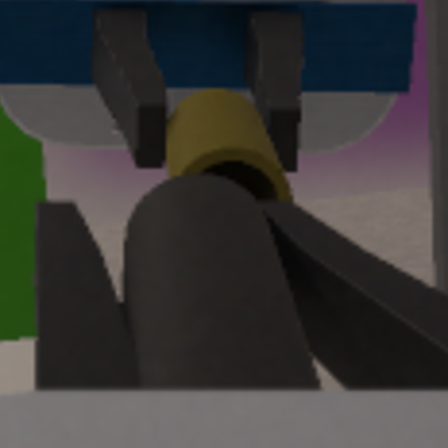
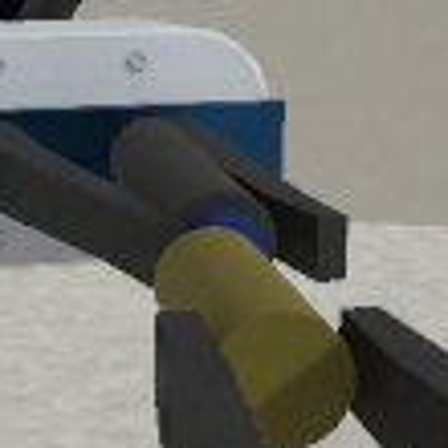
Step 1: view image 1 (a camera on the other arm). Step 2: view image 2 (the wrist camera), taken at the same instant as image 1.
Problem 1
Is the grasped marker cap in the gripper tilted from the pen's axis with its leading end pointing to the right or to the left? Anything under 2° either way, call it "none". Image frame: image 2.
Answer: none
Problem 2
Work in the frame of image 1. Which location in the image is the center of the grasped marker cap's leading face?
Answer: [231, 206]
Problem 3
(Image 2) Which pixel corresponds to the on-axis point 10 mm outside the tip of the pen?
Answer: [250, 278]
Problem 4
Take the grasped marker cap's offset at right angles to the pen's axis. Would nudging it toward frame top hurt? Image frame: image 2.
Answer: No
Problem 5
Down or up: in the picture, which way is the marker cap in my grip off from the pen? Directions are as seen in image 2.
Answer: down
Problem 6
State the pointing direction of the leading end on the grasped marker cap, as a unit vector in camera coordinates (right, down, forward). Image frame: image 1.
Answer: [-0.17, 0.26, -0.95]
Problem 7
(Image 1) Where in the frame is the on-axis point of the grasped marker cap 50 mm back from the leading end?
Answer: [215, 140]
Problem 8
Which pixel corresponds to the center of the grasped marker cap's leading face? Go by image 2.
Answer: [210, 282]
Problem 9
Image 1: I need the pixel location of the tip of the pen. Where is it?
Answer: [192, 212]
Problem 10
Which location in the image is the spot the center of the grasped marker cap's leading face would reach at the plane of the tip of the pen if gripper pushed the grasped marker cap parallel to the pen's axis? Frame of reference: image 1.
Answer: [234, 219]
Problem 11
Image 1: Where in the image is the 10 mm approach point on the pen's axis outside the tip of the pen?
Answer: [190, 195]
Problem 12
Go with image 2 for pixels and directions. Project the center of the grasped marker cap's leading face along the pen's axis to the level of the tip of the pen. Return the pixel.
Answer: [202, 270]
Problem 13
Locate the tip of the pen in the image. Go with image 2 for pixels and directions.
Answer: [238, 264]
